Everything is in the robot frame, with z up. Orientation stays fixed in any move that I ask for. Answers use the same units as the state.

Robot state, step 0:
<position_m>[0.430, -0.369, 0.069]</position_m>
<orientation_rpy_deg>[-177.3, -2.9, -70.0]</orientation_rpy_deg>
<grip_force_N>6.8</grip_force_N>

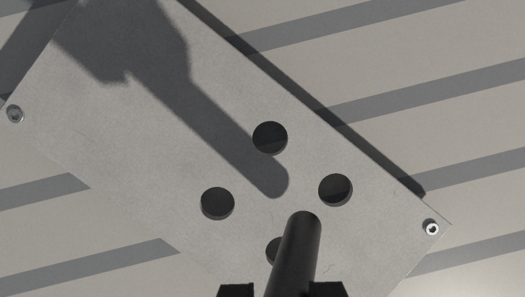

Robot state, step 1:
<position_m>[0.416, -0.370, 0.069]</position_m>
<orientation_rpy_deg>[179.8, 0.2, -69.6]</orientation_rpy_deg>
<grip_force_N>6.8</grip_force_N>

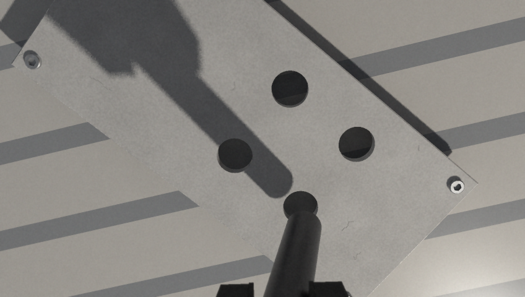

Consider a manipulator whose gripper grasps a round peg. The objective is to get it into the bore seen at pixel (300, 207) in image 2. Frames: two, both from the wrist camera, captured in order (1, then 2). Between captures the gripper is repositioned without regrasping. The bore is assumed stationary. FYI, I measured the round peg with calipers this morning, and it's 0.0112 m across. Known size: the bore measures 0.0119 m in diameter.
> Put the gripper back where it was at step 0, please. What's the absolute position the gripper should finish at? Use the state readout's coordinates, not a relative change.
[0.430, -0.369, 0.069]
